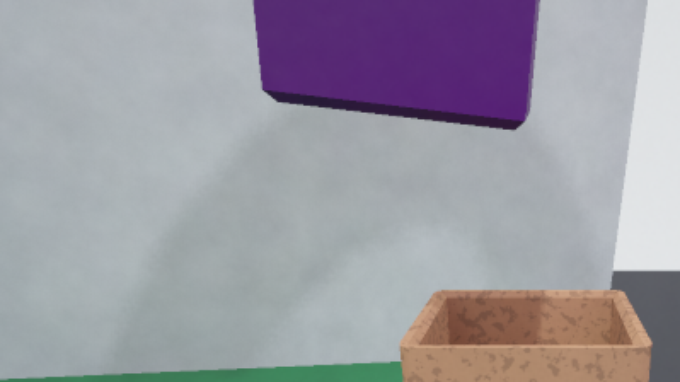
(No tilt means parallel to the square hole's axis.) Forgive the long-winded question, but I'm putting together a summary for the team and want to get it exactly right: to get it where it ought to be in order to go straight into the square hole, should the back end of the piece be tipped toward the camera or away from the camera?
Away

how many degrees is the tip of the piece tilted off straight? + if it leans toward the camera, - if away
-5°

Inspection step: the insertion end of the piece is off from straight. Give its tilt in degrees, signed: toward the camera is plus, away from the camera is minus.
-5°

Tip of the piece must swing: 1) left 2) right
2

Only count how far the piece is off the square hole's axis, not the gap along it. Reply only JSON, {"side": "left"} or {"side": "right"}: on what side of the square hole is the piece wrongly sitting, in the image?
{"side": "left"}

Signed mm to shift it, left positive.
-15.2 mm

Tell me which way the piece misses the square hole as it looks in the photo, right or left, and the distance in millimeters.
Left, 15.2 millimeters
